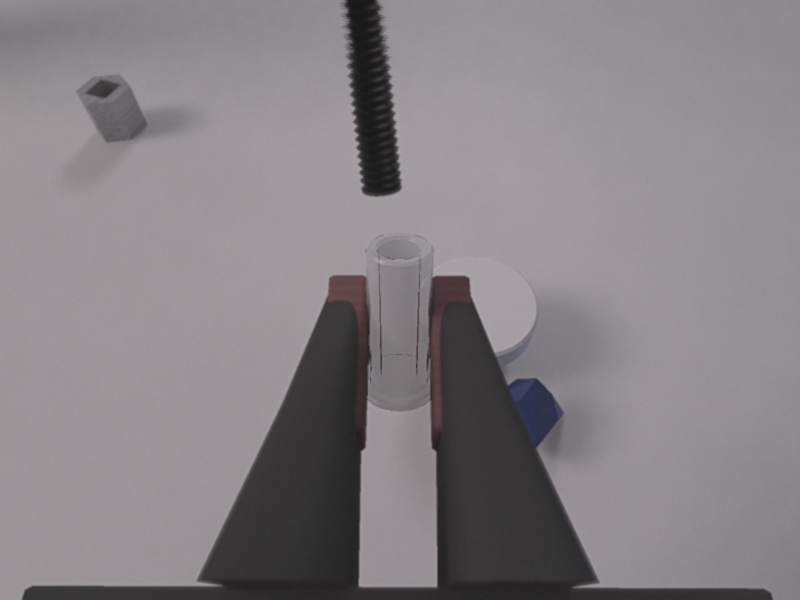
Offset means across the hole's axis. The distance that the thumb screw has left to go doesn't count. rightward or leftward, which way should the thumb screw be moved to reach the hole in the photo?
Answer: rightward

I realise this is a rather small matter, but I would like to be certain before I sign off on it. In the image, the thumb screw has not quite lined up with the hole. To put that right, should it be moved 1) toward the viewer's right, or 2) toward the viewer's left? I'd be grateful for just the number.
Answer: 1

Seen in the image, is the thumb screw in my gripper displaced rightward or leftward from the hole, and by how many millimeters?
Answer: Leftward, 2.5 mm

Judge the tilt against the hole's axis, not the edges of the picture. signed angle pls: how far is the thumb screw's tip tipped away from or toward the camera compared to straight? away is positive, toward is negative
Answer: -6°

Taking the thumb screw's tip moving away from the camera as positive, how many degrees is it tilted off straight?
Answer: -6°

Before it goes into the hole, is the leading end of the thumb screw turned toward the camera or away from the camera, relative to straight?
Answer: toward

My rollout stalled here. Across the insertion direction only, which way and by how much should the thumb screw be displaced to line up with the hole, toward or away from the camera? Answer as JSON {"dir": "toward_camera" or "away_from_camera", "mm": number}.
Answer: {"dir": "toward_camera", "mm": 2.2}

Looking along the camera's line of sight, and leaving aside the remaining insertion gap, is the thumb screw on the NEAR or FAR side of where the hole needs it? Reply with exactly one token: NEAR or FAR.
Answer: FAR

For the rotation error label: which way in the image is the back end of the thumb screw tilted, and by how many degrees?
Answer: Left, 5°

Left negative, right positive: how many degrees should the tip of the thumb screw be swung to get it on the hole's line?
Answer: -5°
